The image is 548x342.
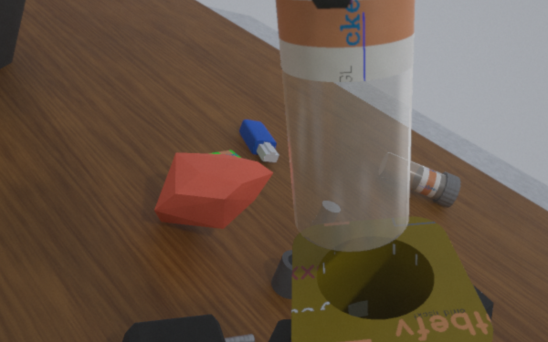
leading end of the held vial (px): (351, 218)
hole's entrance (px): (374, 272)
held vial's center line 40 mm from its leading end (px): (346, 28)
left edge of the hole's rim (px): (316, 273)
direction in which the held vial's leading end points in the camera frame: [0.04, 0.93, 0.37]
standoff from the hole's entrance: 10.8 mm
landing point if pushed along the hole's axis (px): (352, 259)
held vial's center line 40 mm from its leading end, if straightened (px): (346, 28)

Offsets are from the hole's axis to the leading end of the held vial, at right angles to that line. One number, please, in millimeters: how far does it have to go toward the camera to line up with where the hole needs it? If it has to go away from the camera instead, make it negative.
+4.2 mm

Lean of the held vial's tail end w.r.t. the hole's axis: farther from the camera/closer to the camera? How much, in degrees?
0.0 degrees

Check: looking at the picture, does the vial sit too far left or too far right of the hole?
Too far left

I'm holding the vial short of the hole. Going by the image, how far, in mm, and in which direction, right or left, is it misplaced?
4.7 mm, left
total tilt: 0.0 degrees
